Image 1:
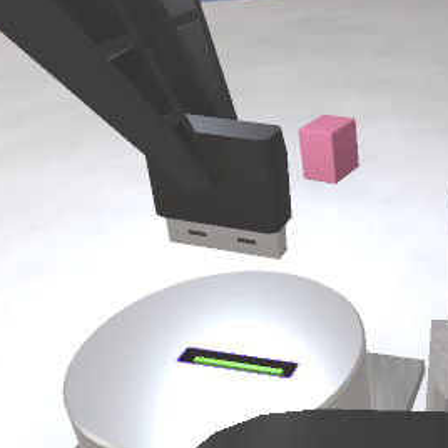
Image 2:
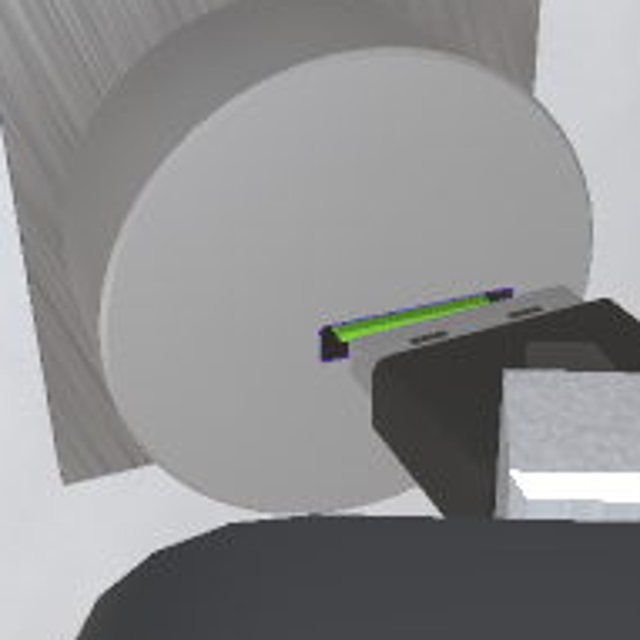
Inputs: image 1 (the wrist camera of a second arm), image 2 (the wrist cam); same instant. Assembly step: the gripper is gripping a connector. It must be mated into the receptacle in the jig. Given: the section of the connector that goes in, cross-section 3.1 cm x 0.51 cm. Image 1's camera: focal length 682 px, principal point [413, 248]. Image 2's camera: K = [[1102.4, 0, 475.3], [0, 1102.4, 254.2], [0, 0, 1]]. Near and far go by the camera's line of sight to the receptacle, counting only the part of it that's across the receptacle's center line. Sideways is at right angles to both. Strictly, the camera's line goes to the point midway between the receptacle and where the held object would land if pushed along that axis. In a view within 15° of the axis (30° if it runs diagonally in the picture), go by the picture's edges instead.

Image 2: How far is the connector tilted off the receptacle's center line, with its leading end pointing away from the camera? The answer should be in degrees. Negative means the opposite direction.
-2
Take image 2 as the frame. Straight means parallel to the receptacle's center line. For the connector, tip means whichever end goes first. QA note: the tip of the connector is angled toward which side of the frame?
Left
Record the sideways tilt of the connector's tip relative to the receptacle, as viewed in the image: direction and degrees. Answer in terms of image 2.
Left, 3°
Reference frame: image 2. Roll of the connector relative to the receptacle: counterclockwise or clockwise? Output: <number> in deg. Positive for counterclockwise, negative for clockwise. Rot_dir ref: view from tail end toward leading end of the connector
0
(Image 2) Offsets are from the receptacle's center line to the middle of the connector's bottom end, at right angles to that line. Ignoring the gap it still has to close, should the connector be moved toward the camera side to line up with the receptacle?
No
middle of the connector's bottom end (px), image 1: [228, 246]
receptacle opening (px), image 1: [237, 362]
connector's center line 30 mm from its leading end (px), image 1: [213, 137]
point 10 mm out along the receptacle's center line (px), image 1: [230, 331]
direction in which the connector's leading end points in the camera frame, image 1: [-0.03, 0.86, 0.52]
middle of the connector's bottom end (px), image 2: [460, 326]
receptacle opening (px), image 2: [419, 323]
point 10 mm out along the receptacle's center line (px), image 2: [447, 356]
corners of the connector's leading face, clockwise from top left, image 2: [348, 338], [563, 283], [560, 316], [348, 373]
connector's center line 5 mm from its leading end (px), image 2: [480, 345]
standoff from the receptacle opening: 25 mm
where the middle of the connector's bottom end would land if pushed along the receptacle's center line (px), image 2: [384, 241]
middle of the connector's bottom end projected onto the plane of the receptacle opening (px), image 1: [243, 325]
